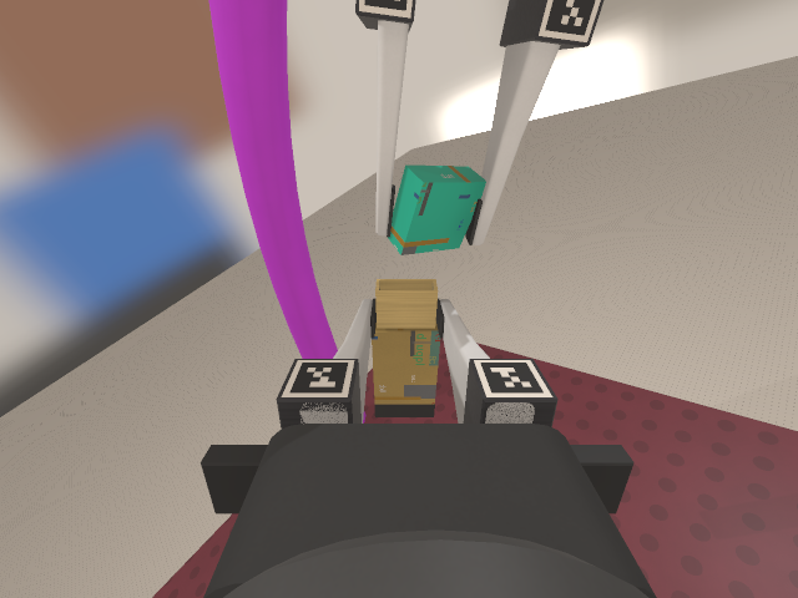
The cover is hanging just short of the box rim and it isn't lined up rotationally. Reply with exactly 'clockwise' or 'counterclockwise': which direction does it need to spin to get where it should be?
clockwise
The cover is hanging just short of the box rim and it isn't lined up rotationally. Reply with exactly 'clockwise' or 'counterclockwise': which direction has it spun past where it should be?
counterclockwise
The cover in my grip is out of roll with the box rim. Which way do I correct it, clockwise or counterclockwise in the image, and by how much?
Clockwise, by 29°.
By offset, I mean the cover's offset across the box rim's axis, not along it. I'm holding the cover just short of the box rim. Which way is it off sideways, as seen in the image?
Right.
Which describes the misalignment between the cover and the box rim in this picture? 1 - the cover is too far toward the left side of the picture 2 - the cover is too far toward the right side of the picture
2
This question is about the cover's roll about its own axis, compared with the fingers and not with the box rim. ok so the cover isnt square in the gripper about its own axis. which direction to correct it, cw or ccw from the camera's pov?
cw
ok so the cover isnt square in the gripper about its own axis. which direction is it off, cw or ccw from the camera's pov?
ccw
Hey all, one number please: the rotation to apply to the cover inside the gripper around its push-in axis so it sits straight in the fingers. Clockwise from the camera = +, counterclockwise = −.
29°
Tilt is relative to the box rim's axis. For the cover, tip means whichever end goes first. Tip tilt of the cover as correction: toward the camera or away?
As correction, the tip should be tilted 8° toward the camera.
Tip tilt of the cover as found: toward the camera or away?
As found, the tip is tilted 8° away from the camera.
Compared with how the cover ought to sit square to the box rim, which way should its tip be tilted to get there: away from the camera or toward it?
Toward it
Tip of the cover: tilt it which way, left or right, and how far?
14° to the right
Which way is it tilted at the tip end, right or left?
left
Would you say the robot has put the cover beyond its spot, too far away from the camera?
Yes
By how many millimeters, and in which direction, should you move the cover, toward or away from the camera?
10 mm toward the camera
